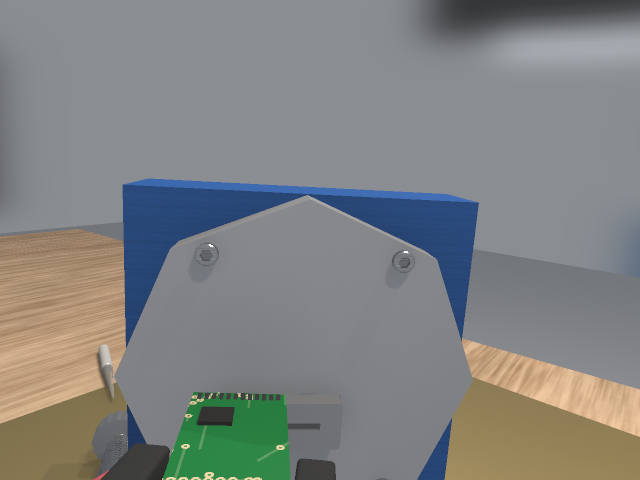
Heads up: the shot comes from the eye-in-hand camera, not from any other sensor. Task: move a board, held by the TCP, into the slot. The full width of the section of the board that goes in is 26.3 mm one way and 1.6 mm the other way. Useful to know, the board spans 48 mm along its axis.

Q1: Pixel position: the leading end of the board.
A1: (240, 395)

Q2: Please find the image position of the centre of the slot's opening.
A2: (276, 426)

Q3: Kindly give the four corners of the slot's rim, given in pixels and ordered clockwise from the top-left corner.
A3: (232, 423), (320, 423), (319, 430), (232, 430)

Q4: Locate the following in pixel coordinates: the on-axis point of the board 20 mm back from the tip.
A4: (234, 434)

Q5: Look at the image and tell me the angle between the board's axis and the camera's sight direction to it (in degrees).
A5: 27.1

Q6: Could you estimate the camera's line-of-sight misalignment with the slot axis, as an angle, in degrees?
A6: 33.0

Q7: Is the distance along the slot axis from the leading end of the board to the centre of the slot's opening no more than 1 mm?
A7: no

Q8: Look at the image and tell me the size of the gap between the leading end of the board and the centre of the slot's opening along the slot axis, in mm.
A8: 5

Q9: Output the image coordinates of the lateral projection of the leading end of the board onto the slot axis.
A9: (276, 437)

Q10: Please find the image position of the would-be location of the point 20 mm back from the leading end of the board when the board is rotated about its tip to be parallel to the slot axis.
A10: (233, 437)

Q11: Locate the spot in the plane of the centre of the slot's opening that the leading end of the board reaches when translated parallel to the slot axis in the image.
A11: (241, 386)

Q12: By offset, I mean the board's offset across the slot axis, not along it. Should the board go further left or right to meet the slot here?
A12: right

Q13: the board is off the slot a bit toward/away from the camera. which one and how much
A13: toward, 13 mm

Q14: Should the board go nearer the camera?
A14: No

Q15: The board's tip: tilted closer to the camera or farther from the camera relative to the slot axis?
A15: farther

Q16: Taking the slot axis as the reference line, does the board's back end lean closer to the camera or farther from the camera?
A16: closer

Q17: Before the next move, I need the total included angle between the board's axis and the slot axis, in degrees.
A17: 2.6
